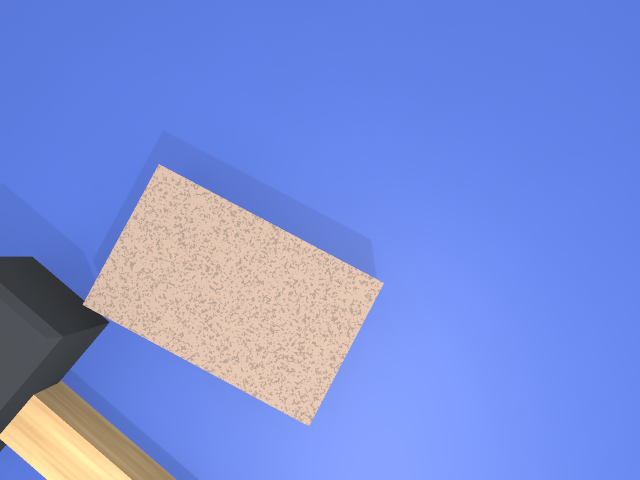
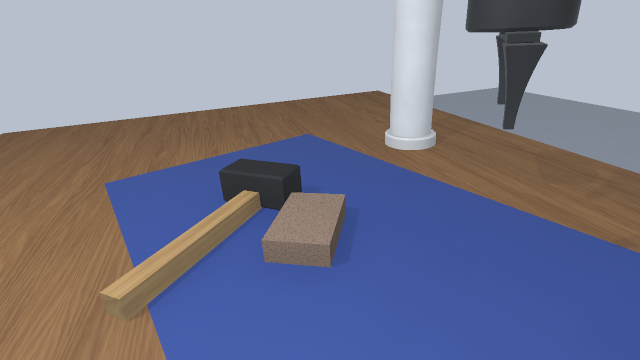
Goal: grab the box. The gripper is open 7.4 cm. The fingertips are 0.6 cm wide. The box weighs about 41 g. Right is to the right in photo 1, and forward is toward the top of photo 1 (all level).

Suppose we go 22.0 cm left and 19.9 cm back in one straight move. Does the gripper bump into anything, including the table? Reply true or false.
false
